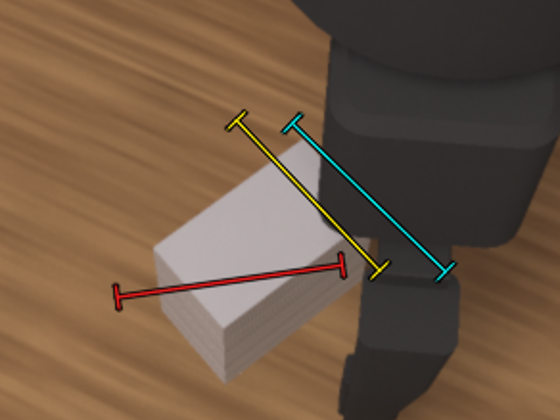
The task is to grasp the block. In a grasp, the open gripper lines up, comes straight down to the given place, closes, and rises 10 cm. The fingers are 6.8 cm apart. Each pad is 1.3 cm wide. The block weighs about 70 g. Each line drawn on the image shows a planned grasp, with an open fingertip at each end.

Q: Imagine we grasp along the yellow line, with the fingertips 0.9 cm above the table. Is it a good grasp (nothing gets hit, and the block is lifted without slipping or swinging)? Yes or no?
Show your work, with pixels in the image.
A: Open fingertips: [236, 120] and [379, 270]
Way in: clear.
The fingers overlap it by 3.7 cm from their tips.
They only catch its edge, so the first finger pushes it aside.
Answer: No
